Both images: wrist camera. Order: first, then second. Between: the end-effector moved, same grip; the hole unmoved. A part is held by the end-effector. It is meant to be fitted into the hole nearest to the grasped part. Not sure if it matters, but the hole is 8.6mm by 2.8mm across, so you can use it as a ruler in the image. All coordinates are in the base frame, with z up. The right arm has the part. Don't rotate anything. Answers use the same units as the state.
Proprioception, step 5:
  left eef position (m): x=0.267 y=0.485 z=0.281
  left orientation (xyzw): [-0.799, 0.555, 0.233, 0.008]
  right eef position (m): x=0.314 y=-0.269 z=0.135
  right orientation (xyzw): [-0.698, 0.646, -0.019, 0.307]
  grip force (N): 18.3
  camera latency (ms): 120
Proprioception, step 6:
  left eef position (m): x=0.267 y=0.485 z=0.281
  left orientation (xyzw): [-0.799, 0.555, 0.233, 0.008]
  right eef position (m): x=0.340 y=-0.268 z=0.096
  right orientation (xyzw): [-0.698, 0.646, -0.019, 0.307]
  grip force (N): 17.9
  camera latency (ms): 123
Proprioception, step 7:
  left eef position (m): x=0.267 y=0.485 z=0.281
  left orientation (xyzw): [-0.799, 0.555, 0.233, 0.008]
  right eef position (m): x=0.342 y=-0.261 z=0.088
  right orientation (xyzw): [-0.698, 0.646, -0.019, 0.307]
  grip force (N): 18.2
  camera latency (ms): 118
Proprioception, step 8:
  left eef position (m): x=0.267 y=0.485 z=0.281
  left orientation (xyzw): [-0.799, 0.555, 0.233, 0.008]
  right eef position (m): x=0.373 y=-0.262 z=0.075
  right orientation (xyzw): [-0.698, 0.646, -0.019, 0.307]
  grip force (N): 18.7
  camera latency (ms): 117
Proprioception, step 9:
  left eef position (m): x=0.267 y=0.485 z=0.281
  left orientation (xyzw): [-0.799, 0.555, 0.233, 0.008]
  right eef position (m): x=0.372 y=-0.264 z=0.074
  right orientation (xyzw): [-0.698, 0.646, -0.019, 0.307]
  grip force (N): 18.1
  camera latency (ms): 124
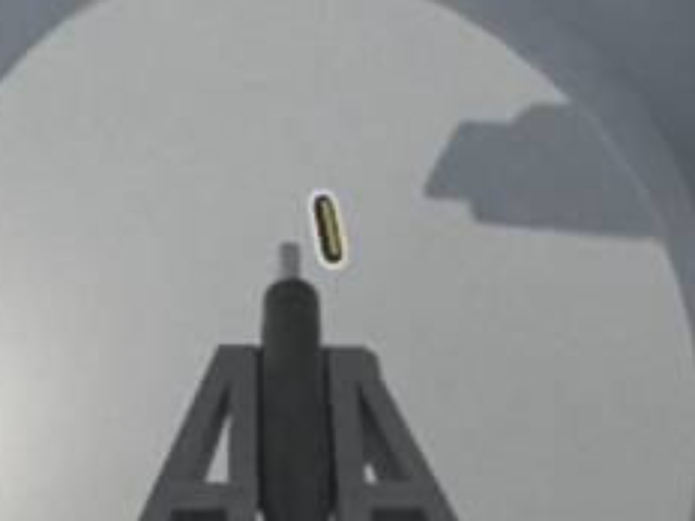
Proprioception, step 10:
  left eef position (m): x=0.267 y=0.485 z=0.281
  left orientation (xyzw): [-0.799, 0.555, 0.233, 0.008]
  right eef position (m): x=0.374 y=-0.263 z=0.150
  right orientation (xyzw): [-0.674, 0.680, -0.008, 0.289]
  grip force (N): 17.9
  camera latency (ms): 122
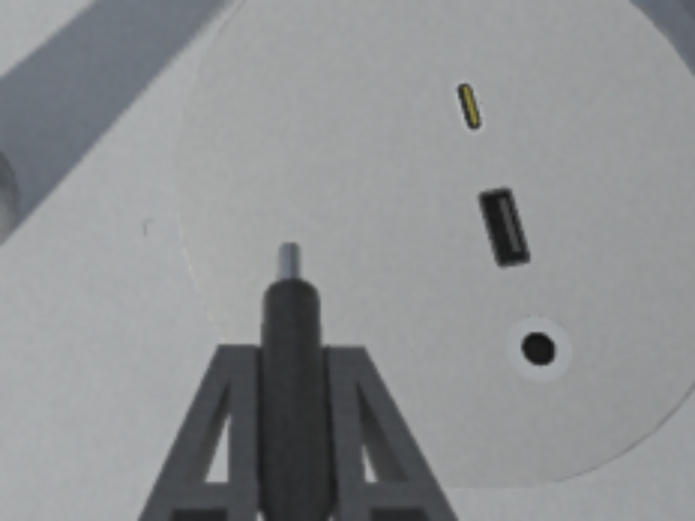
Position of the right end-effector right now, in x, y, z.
x=0.374 y=-0.263 z=0.150
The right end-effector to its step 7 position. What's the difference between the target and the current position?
x=-0.032 y=0.002 z=-0.062
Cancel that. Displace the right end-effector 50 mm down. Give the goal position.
x=0.374 y=-0.263 z=0.100
